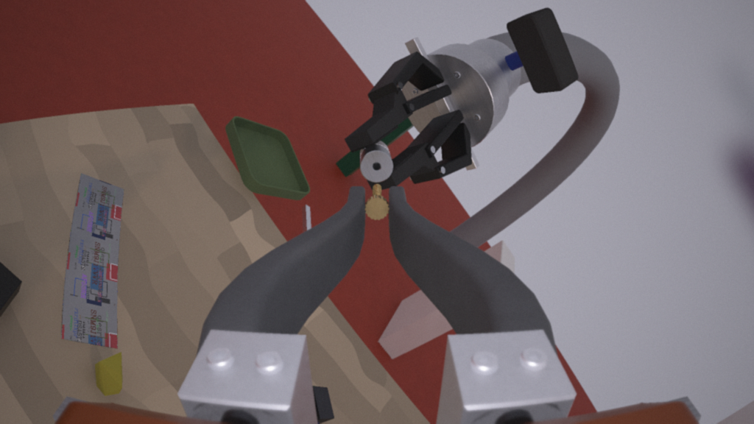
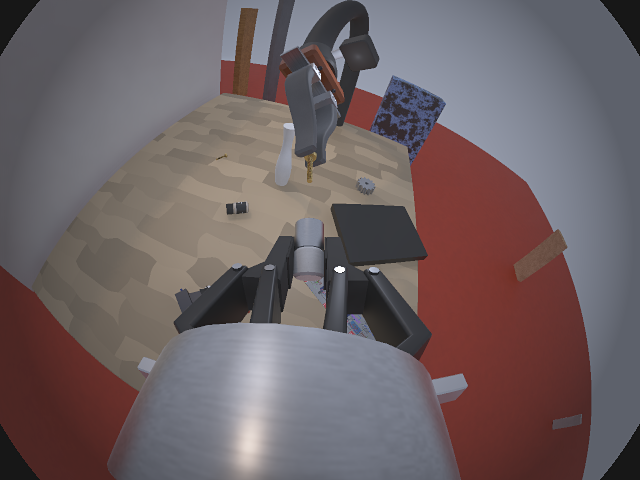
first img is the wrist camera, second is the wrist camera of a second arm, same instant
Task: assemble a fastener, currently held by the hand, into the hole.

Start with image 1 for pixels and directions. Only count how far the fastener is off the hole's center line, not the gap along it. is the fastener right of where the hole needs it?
no
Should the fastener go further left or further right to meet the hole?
right
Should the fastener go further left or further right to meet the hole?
right
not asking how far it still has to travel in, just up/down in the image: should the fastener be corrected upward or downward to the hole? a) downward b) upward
b
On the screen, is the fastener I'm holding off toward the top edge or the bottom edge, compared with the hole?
bottom
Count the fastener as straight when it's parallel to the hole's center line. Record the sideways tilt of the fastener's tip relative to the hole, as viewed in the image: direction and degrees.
Right, 2°
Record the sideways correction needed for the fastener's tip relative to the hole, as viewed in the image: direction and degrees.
Left, 2°
